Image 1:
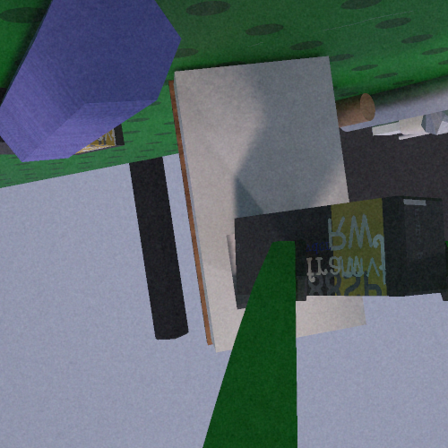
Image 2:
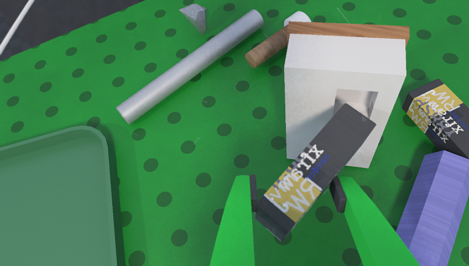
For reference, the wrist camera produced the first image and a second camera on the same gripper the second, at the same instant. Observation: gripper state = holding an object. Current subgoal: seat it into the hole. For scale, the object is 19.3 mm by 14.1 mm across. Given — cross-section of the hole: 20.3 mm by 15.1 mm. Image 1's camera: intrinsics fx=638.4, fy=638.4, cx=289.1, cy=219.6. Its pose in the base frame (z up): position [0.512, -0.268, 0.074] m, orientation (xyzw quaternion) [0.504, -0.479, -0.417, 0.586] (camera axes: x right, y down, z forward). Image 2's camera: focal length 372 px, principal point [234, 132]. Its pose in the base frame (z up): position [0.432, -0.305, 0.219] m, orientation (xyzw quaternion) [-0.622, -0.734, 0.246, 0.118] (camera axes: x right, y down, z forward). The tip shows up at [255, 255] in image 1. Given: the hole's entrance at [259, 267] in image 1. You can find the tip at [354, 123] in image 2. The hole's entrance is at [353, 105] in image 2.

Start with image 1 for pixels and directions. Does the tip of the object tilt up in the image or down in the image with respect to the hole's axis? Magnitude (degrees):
4.9° down
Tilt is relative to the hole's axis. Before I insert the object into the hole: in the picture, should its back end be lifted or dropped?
Dropped
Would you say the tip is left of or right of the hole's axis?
Left
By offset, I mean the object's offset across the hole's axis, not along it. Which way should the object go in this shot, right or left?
It should go right.
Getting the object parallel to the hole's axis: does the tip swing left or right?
Right
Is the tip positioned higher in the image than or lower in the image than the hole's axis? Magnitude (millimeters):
3.6 mm higher
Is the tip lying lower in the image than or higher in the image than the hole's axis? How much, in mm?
3.6 mm higher
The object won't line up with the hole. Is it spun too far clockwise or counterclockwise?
It's spun 8.1° too far clockwise.
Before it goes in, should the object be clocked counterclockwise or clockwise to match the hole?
counterclockwise
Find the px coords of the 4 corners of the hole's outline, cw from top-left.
[226, 235], [281, 226], [291, 300], [237, 309]
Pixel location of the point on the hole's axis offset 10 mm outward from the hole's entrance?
[265, 271]
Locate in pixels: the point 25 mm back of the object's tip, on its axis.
[323, 251]
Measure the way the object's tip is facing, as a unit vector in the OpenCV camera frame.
[-0.66, 0.08, 0.74]
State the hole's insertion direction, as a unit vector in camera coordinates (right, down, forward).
[-0.19, -0.01, 0.98]
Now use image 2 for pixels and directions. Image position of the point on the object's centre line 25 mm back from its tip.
[317, 167]
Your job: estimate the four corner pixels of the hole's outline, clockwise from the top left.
[336, 88], [378, 91], [368, 120], [332, 117]
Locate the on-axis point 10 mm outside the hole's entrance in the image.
[352, 126]
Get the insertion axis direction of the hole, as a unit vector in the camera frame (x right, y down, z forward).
[0.20, -0.85, 0.48]
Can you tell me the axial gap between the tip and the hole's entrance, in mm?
6.1
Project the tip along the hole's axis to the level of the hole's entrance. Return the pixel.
[355, 111]
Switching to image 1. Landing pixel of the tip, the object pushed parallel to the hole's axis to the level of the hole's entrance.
[252, 254]
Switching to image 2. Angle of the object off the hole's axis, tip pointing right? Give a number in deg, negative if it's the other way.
30.9
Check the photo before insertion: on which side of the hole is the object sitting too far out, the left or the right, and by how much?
The right, 0.9 mm
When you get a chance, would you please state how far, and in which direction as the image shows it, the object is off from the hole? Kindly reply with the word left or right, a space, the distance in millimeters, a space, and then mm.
right 0.9 mm
